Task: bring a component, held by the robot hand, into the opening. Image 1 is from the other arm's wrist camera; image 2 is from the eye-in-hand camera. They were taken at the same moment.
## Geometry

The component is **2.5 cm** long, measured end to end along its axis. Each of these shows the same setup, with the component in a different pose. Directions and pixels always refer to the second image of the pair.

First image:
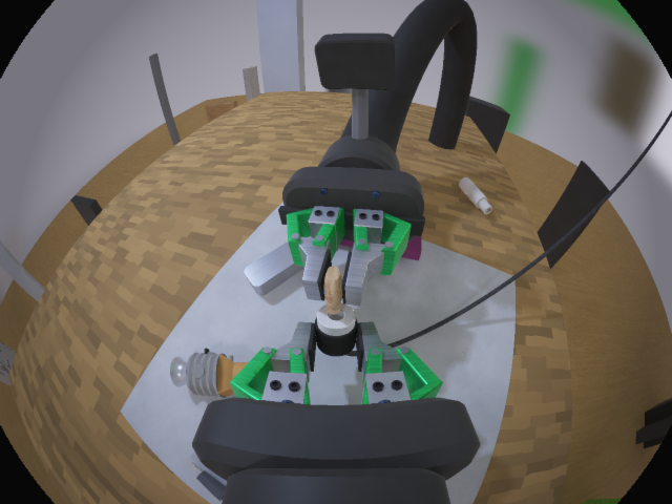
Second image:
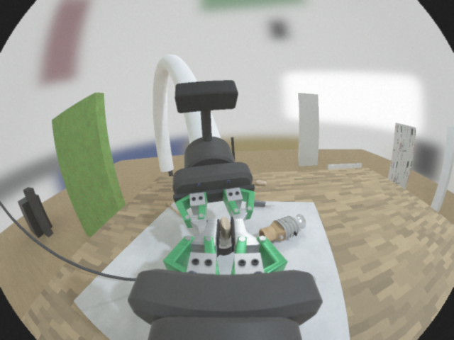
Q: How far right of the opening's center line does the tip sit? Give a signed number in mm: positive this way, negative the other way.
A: 1.7

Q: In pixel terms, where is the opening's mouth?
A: (223, 236)

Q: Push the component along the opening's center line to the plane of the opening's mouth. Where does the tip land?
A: (225, 236)

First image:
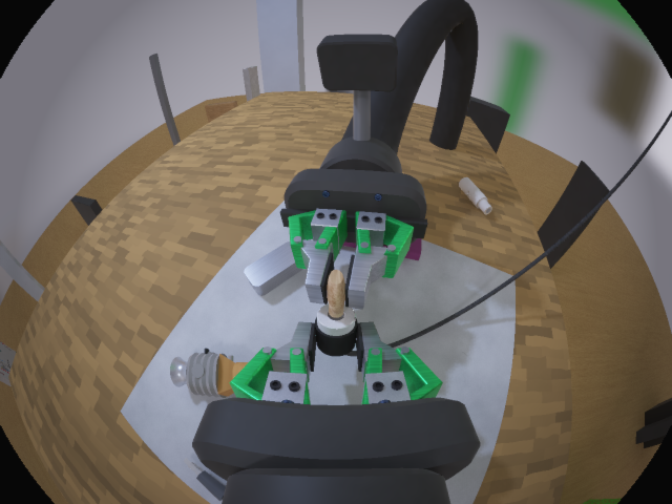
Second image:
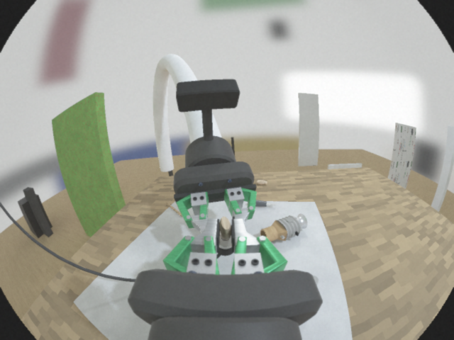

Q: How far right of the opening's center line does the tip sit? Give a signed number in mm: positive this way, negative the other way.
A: 0.0

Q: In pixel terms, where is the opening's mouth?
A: (225, 236)

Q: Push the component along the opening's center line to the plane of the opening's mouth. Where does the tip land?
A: (225, 236)

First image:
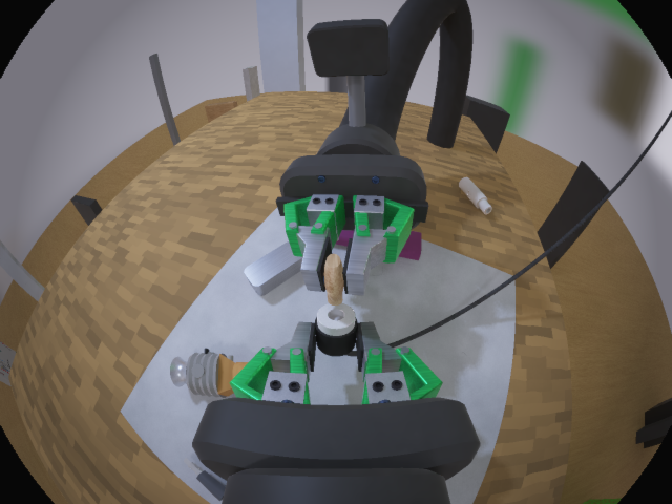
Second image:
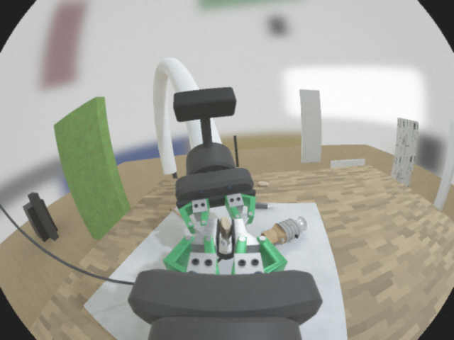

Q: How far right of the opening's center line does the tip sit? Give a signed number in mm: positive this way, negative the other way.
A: 0.3

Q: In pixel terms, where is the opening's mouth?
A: (225, 241)

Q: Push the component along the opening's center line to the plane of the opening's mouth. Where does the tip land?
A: (225, 240)

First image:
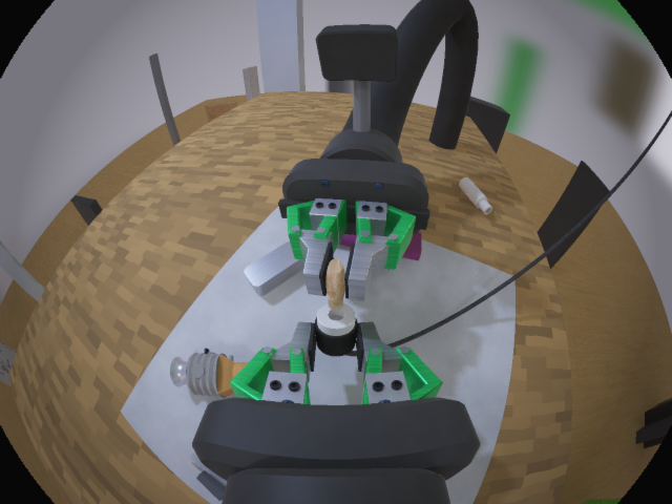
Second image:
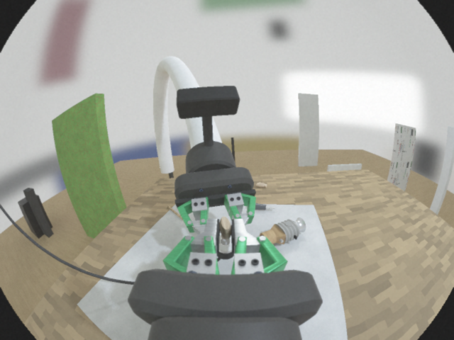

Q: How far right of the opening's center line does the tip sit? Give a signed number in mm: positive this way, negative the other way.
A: -0.1

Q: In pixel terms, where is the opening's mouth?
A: (225, 241)

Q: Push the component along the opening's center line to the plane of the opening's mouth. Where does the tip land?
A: (225, 239)
